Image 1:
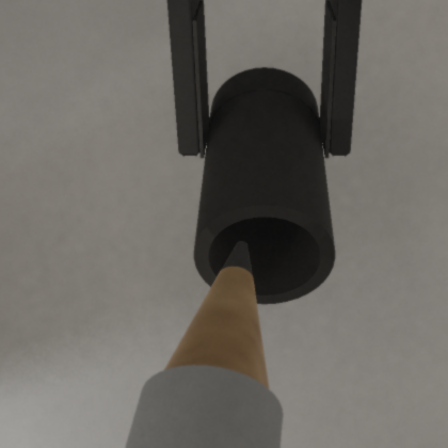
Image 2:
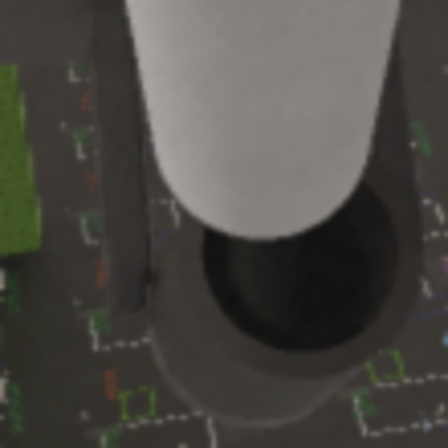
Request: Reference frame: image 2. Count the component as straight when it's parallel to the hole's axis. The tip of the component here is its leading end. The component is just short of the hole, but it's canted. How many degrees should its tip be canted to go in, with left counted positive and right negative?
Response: +6°
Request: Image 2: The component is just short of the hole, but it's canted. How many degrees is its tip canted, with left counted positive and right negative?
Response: -6°
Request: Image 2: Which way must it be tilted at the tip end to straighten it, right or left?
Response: left
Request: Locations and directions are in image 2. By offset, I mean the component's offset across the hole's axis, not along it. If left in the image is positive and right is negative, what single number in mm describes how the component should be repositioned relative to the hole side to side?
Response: -4 mm
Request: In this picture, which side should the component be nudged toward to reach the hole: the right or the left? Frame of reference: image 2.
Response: It should be nudged toward the right.
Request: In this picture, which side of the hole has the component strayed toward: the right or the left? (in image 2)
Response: It has strayed toward the left.
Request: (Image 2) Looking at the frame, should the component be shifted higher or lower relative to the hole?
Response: Lower
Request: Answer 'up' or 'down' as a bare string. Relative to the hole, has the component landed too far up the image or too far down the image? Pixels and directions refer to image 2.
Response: up
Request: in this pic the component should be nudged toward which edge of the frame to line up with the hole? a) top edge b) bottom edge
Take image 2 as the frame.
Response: b
